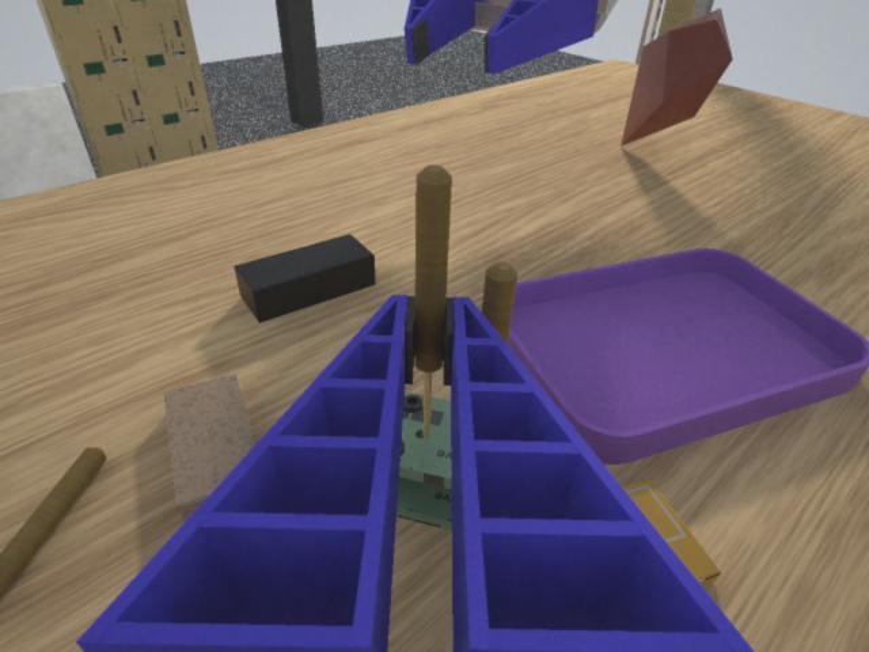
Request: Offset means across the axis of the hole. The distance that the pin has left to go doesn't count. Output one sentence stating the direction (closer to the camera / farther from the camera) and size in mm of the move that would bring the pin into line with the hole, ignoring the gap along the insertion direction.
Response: Move it 4.7 mm farther from the camera.

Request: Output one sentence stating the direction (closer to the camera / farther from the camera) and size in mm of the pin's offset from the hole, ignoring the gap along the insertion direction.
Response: The pin is 4.7 mm closer to the camera.

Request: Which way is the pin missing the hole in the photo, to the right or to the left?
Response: It's missing it to the right.

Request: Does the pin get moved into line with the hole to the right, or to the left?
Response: left

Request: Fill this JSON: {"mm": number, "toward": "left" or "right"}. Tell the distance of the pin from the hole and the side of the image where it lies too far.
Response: {"mm": 1.7, "toward": "right"}
